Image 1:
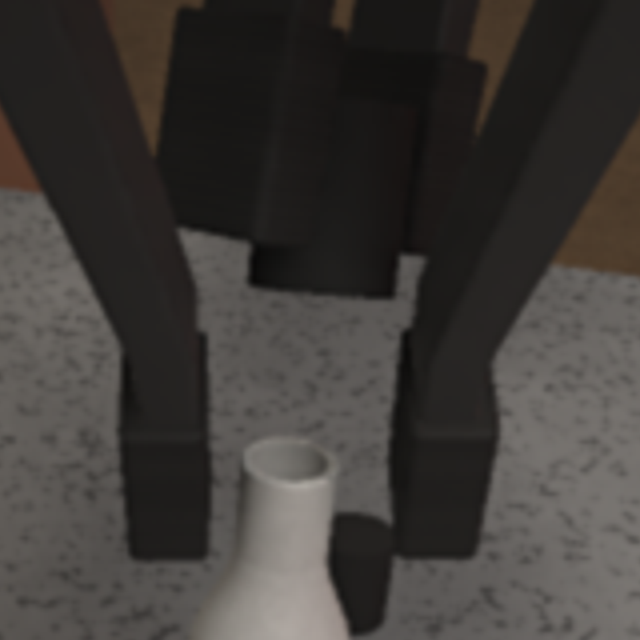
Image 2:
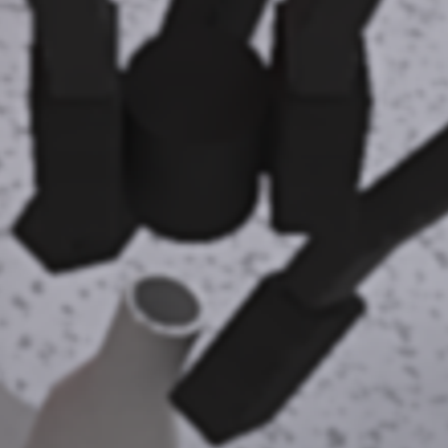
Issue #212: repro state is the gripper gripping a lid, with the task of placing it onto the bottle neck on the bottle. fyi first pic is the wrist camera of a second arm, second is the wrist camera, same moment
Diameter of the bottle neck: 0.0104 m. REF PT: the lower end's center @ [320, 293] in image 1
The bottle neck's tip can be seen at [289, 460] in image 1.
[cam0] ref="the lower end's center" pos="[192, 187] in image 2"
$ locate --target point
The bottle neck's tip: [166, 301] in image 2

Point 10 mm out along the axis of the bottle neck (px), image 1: [298, 377]
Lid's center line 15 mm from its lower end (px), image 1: [336, 141]
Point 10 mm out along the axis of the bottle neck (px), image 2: [192, 242]
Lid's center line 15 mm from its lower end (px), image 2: [196, 105]
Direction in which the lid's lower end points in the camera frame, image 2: [0.04, 0.53, 0.84]
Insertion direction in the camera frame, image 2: [-0.25, 0.70, 0.67]
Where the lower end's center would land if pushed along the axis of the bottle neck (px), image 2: [144, 301]
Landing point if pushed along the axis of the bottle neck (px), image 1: [302, 450]

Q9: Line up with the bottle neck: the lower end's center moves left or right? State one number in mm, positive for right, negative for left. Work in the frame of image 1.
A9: -1

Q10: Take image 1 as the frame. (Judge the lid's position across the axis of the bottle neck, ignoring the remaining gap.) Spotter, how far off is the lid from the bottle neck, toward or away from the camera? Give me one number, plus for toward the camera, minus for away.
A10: -3 mm

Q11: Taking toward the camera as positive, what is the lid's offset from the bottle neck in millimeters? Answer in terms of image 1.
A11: -3 mm

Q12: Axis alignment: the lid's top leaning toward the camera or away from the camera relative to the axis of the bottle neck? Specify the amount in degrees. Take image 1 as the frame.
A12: Away, 22 deg

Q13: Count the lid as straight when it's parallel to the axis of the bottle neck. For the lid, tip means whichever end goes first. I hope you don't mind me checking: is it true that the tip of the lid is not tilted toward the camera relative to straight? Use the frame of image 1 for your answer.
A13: No

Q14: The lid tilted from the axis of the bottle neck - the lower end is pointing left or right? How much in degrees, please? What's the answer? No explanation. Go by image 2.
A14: Right, 11 deg

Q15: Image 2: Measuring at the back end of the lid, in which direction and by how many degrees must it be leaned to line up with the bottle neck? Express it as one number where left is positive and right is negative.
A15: -11°
